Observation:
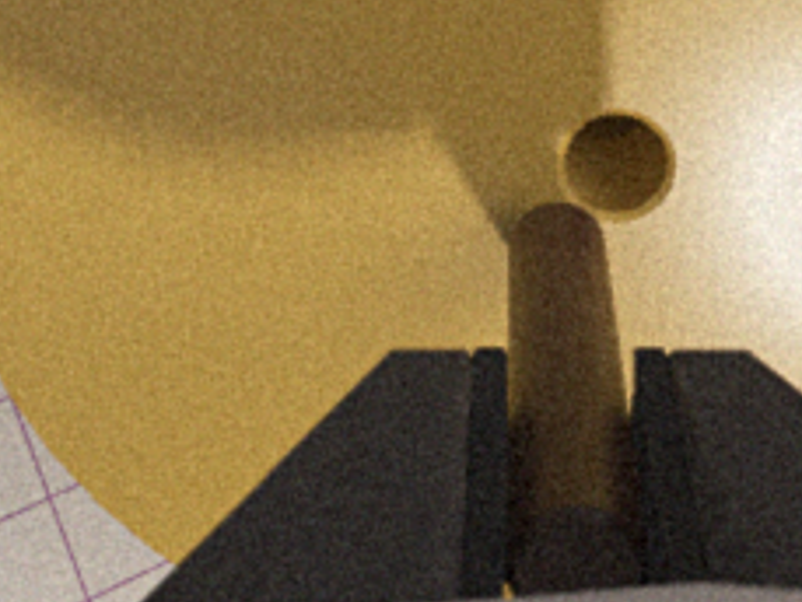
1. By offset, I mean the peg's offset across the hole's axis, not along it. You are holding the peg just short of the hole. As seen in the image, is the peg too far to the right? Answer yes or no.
No
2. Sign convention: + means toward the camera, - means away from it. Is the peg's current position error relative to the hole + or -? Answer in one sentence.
The error is -.
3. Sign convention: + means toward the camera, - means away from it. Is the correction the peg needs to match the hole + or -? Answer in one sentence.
The correction is +.
